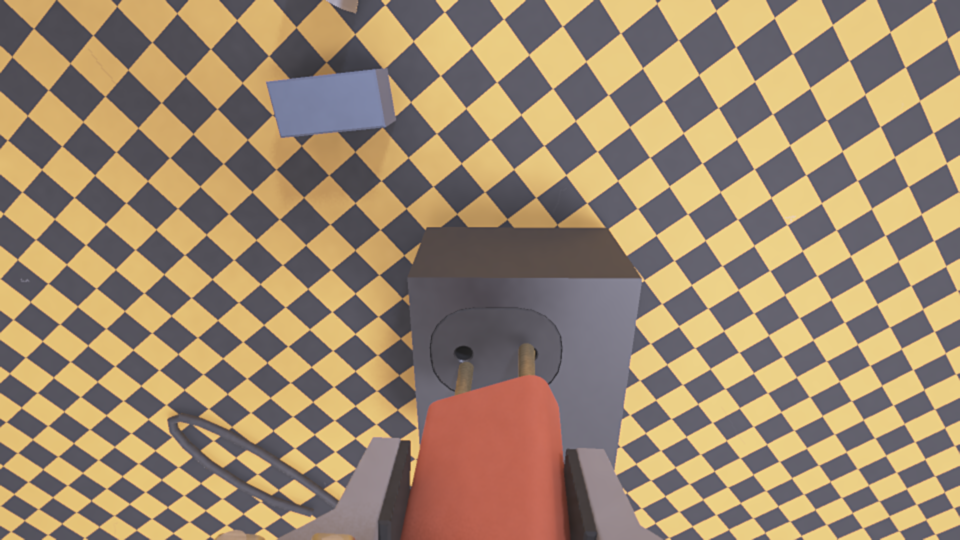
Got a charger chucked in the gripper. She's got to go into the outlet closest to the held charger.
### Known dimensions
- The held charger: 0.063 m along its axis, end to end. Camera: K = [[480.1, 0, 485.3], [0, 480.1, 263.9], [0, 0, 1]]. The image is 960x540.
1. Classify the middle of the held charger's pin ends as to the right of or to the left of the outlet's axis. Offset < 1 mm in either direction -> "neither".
neither

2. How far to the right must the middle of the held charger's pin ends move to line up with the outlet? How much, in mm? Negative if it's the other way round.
0.0

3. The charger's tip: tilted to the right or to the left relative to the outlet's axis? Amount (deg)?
Right, 3 degrees

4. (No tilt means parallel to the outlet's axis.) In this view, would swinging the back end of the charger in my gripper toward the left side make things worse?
Yes

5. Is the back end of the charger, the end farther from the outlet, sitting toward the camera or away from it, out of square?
Away from it

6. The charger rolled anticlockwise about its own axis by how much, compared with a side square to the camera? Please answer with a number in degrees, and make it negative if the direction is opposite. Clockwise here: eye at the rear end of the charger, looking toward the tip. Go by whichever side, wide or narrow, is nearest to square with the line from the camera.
26

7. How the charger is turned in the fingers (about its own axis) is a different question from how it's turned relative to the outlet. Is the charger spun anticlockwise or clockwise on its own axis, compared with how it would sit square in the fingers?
Anticlockwise

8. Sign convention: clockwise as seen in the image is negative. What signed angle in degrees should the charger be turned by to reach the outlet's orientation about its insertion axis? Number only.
-24

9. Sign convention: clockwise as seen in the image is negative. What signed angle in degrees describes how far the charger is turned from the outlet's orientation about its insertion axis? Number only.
24
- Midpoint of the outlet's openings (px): (495, 354)
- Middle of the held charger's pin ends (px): (495, 357)
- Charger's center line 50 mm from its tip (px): (485, 523)
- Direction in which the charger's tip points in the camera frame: [0.06, -0.50, 0.86]
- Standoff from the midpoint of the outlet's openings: 1.5 mm
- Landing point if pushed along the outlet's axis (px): (495, 354)
